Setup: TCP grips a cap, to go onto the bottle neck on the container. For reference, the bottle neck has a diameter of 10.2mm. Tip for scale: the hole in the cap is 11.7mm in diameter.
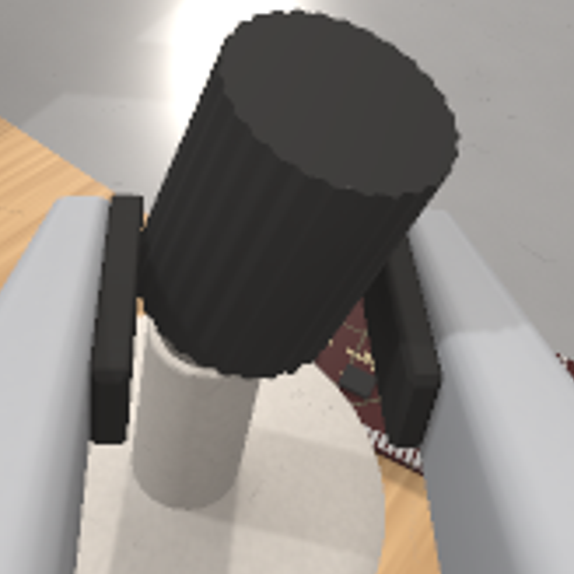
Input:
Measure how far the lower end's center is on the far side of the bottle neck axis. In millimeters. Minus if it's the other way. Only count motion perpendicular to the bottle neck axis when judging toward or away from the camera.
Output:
-4.6

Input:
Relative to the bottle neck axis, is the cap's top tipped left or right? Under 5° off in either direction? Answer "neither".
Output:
Right

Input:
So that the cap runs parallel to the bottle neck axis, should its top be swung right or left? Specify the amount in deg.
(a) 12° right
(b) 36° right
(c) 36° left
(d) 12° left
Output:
d

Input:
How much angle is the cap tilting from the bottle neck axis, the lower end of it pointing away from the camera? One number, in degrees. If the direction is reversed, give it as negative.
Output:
4

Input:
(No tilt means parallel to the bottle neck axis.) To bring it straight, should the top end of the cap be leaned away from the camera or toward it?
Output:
Lean it 4 degrees away from the camera.
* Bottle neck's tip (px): (209, 326)
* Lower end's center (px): (237, 281)
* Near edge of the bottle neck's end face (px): (199, 378)
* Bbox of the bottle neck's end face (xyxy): [147, 279, 270, 379]
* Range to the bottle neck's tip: 8.0 cm
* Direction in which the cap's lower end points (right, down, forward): [-0.35, 0.72, 0.60]
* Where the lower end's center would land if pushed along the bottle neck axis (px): (218, 376)
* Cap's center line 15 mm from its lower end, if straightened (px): (269, 117)
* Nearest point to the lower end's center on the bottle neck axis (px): (226, 232)
